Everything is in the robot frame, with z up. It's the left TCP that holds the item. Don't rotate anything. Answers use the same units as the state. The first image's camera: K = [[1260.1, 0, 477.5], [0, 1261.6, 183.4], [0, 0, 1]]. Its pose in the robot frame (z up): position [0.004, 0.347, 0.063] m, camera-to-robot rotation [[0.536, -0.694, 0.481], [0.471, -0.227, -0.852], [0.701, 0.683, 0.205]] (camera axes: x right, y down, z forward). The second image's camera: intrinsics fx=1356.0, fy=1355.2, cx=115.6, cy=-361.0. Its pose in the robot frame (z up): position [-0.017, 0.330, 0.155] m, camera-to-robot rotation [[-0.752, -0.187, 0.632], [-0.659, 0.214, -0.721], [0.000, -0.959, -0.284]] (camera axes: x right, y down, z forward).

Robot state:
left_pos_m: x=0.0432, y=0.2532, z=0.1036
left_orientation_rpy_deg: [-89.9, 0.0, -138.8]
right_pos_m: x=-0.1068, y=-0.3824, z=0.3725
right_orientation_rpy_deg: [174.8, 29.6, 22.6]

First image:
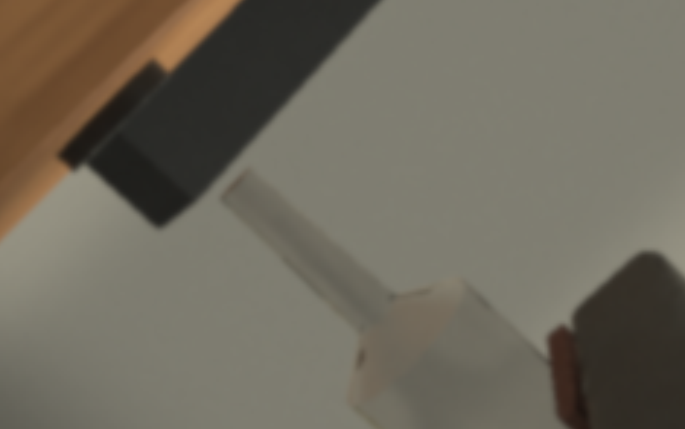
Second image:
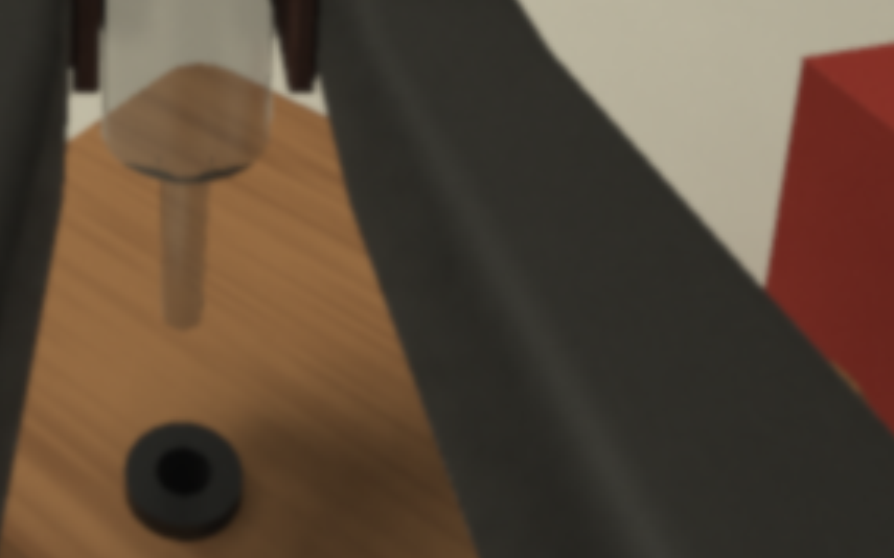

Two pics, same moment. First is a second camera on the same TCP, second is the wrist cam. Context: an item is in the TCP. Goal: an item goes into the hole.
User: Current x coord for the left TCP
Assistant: 0.0432
